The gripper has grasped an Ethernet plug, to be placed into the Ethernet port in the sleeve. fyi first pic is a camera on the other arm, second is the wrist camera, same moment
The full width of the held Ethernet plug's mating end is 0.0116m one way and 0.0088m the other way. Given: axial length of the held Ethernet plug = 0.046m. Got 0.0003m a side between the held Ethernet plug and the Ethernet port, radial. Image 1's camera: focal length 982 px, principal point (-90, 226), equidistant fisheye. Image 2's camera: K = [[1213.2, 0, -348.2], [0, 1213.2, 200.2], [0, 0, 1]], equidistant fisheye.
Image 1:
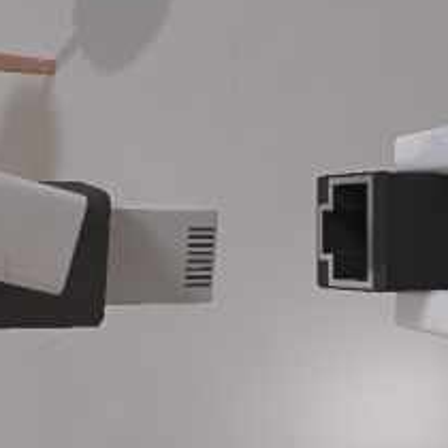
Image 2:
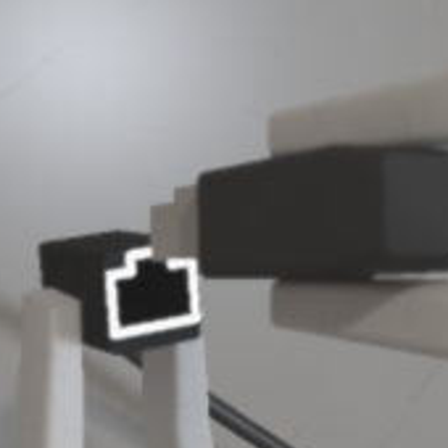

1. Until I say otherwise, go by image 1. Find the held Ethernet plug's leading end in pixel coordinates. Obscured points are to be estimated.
(205, 252)

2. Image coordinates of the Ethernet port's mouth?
(350, 231)

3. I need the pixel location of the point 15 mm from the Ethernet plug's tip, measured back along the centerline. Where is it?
(93, 252)

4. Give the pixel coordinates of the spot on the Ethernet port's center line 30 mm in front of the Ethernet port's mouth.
(142, 232)

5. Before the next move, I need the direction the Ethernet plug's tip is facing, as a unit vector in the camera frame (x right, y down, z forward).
[0.99, 0.01, 0.13]

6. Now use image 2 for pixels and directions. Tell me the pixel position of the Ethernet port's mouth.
(153, 297)

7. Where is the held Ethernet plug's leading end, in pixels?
(190, 234)

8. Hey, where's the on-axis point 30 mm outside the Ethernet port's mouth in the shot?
(277, 325)

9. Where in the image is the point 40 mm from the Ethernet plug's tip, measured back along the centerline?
(395, 209)

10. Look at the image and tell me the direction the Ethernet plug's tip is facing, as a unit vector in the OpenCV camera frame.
[-0.08, 0.08, 0.99]

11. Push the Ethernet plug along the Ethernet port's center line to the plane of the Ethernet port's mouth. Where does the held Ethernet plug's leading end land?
(131, 226)

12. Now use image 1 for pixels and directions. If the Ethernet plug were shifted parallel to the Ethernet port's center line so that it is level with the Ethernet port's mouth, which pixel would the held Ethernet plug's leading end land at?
(303, 251)

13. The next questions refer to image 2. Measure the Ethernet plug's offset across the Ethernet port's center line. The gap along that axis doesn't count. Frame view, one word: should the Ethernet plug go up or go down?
down

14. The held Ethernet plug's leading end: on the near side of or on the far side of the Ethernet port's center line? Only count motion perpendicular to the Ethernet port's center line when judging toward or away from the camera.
near side

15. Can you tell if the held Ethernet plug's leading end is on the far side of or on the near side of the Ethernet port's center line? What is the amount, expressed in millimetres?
near side, 5 mm

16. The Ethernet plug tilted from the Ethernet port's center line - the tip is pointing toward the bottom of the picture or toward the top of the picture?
down

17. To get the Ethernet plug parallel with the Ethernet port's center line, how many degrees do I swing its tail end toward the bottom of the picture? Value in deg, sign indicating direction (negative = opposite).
6.6

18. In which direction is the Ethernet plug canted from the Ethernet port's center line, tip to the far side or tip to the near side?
far side

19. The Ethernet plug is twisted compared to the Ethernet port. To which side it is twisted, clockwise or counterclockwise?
Clockwise

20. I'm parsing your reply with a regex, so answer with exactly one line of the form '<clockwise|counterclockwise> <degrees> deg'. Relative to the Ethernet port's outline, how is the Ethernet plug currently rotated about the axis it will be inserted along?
clockwise 9.0 deg
